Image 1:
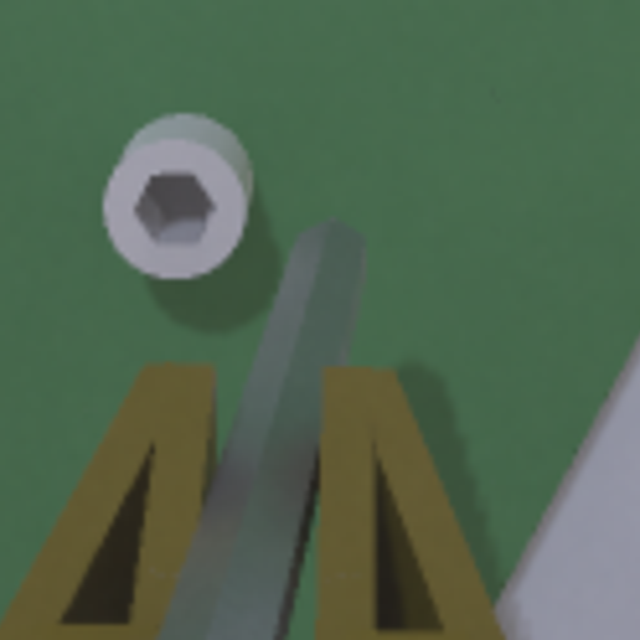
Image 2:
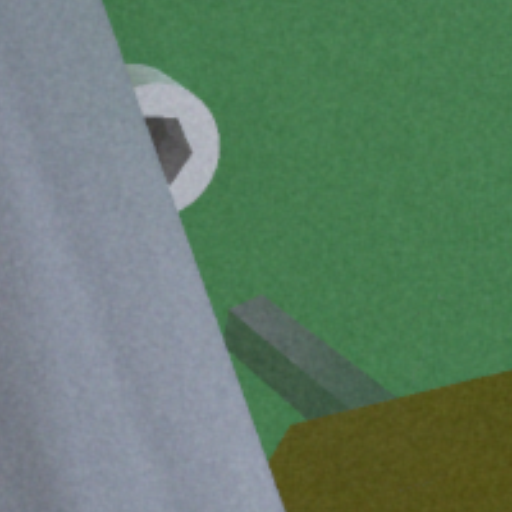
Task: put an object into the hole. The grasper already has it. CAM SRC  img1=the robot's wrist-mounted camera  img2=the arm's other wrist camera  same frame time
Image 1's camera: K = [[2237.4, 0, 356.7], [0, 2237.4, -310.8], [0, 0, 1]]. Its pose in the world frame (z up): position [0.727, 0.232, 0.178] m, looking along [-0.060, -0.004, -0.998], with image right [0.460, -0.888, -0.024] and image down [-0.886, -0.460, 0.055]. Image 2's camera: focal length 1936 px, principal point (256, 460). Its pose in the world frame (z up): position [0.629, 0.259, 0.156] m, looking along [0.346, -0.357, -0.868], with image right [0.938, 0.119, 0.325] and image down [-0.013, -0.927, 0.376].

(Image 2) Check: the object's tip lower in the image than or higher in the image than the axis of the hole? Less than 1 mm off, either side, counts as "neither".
lower

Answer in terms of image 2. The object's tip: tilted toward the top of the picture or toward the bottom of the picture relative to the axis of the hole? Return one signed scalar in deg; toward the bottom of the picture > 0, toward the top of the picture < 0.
3

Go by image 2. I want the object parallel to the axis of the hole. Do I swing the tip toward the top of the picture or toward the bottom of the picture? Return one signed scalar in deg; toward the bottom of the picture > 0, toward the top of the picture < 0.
-3
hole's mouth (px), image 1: (174, 209)
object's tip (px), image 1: (332, 254)
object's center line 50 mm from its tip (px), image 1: (250, 547)
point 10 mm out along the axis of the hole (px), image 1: (160, 249)
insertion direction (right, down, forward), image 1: [0.02, -0.06, 1.00]
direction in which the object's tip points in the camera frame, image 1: [0.07, -0.03, 1.00]
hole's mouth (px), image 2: (154, 151)
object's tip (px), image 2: (254, 328)
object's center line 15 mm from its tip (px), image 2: (323, 385)
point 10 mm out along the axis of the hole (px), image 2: (192, 182)
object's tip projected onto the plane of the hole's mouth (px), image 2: (209, 285)
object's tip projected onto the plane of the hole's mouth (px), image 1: (337, 208)

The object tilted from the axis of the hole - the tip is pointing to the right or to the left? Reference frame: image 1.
right

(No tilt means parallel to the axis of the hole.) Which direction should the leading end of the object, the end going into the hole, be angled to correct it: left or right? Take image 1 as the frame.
left

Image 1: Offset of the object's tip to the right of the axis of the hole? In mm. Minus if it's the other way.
12.1

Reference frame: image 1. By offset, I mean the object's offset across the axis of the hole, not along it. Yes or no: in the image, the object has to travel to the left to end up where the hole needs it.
Yes
